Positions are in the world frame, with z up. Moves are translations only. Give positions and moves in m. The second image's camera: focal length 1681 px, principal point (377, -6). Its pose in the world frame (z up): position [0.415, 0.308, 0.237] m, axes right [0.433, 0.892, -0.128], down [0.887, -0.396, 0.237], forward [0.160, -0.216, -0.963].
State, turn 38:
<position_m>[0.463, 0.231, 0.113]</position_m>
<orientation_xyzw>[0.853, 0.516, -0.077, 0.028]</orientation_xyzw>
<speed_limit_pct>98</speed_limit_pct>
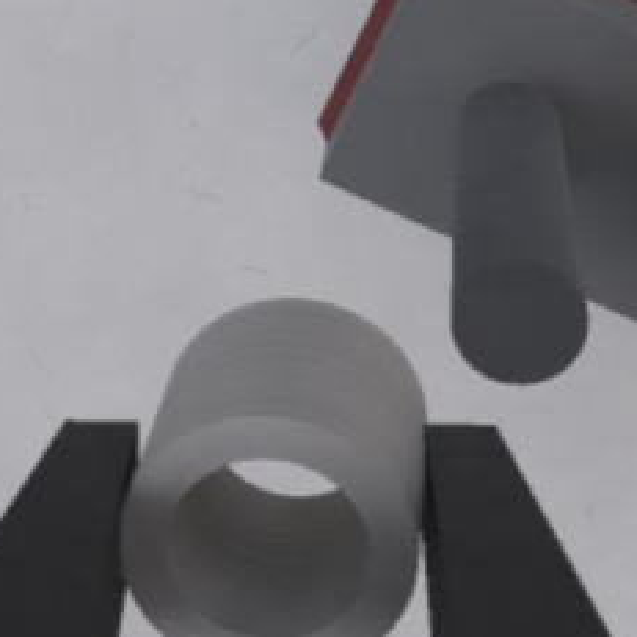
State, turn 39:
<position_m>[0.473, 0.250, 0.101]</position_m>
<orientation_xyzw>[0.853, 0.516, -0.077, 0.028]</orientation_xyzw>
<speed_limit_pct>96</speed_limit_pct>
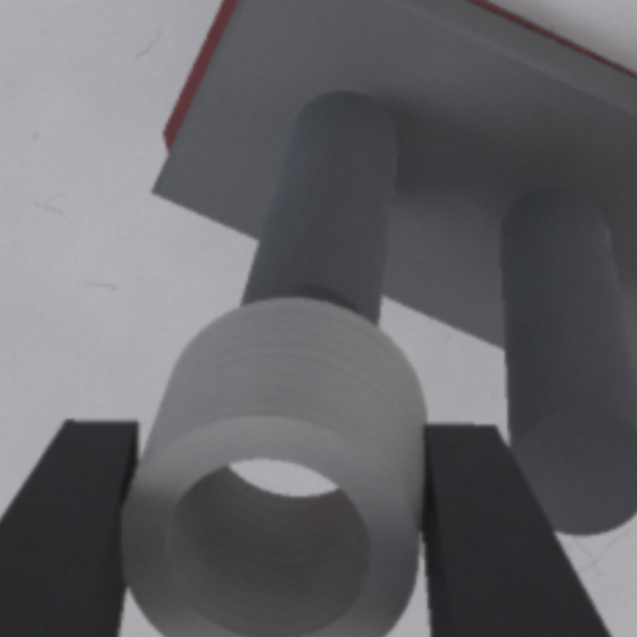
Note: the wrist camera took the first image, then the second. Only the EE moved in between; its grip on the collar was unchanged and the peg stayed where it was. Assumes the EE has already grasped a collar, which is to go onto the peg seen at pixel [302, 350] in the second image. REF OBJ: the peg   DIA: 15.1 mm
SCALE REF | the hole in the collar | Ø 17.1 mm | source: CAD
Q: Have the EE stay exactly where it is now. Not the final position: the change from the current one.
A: [0.000, 0.000, 0.000]

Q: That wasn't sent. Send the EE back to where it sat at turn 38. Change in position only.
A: [-0.010, -0.019, 0.012]
